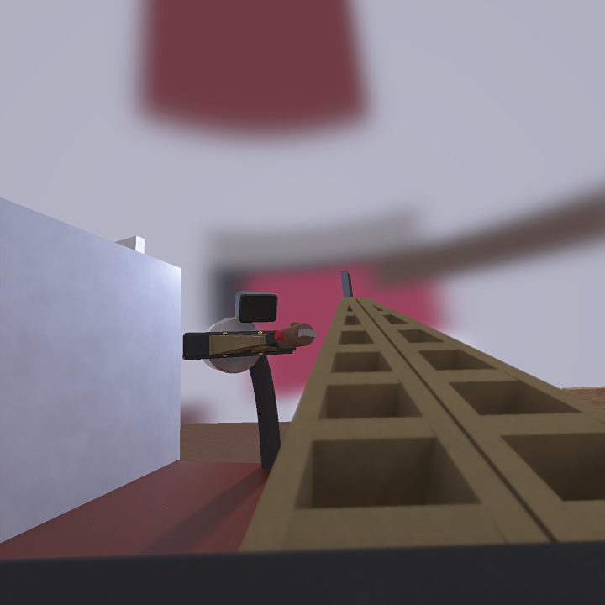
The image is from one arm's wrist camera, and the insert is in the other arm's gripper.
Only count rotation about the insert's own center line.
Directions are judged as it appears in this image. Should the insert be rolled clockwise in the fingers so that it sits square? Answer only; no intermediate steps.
No
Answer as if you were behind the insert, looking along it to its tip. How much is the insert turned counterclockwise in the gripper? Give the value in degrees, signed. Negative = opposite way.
9
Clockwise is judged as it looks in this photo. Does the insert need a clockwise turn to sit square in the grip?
No
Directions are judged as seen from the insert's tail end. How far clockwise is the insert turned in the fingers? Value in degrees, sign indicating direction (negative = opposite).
-9
